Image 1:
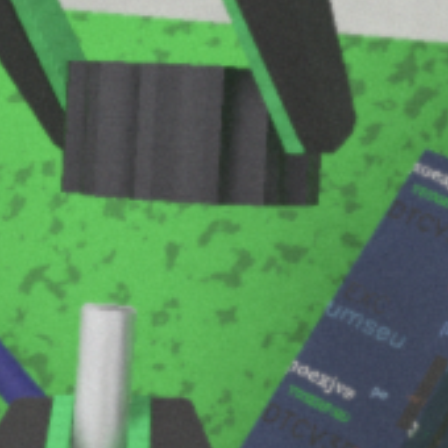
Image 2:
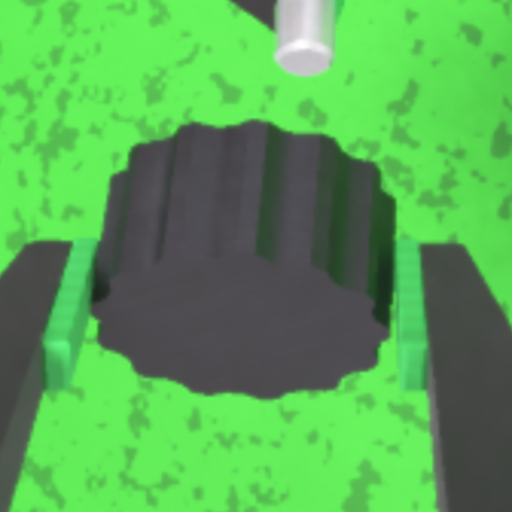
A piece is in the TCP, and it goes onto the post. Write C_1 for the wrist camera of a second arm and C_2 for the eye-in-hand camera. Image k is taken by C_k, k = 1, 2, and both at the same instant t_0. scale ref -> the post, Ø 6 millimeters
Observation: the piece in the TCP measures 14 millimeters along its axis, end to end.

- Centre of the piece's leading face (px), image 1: (189, 197)
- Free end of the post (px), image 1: (109, 305)
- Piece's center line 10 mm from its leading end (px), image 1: (194, 106)
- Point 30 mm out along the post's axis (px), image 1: (127, 29)
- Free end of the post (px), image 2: (304, 62)
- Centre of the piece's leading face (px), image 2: (253, 200)
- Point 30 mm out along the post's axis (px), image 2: (298, 345)
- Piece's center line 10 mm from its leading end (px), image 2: (243, 291)
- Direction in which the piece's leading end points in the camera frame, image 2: [0.04, -0.74, 0.67]
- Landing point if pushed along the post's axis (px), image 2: (257, 95)
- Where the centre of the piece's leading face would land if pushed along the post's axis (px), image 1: (182, 309)
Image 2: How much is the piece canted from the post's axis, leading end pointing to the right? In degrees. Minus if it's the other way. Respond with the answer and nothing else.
+3
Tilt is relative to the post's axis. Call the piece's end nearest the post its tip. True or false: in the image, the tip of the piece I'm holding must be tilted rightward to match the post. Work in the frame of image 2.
False
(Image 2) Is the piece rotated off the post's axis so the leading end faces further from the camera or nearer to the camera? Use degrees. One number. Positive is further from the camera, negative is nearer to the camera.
+4
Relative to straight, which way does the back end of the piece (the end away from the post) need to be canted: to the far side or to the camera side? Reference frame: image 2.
Far side
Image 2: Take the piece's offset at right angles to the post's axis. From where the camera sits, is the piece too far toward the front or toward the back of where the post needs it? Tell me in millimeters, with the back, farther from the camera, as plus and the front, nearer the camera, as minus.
+6.4 mm
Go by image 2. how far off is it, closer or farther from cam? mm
farther, 6.4 mm
